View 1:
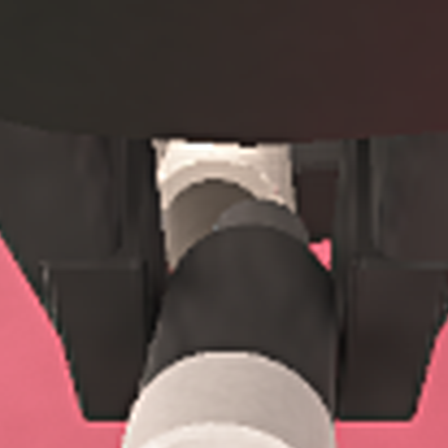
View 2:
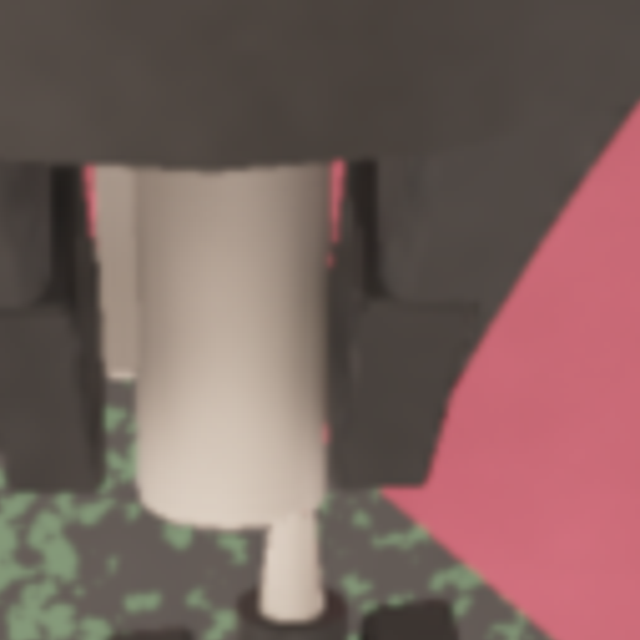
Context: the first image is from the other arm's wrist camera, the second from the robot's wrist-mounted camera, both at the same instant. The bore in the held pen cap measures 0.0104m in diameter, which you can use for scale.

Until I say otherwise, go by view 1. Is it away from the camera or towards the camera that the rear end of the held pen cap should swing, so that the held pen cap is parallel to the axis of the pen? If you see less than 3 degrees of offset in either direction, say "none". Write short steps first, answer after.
Leading end at (216, 237)
20 mm back along its center line: (232, 172)
If it were straight, that would be at (231, 163)
The difference has a component of 8.4 px away from the camera
At about 9.93 px/mm, that's 8.4 / 9.93 = 0.8 mm
Its rear end leans asin(0.8 / 20) = 2° that way, so its leading end points towards the camera
Final answer: none
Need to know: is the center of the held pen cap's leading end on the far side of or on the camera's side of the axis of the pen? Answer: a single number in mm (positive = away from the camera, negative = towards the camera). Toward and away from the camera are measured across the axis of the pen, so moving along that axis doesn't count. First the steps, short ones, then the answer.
View 1: leading end at (216, 237), pen at (264, 216)
View 2: leading end at (232, 495), pen at (293, 509)
Let g be the gap along the axis, d the offset away from view 1's camera, and s the offset to the right in view 1
s ≈ -4.0 mm
In view 1 it looks -2.4 mm out along the axis: 0.35 g - 0.94 d - 0.04 s = -2.4
In view 2 it looks 1.0 mm out along the axis: 0.92 g + 0.38 d + 0.12 s = 1.0
Solving: g = 0.4 mm, d = 2.9 mm
Final answer: 2.9
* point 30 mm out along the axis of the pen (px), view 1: (279, 113)
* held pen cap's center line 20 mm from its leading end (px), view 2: (230, 217)
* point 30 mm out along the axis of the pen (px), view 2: (303, 70)
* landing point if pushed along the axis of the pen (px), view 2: (232, 500)
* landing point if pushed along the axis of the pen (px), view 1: (216, 238)
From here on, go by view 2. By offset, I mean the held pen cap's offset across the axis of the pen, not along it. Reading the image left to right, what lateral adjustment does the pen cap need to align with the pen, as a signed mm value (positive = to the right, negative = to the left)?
+4.7 mm
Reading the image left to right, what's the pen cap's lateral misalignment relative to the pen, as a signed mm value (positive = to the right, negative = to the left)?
-4.7 mm
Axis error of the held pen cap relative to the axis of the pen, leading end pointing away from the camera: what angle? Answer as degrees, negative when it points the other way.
-2
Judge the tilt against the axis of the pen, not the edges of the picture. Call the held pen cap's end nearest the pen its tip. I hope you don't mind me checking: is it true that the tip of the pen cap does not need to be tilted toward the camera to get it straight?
Yes
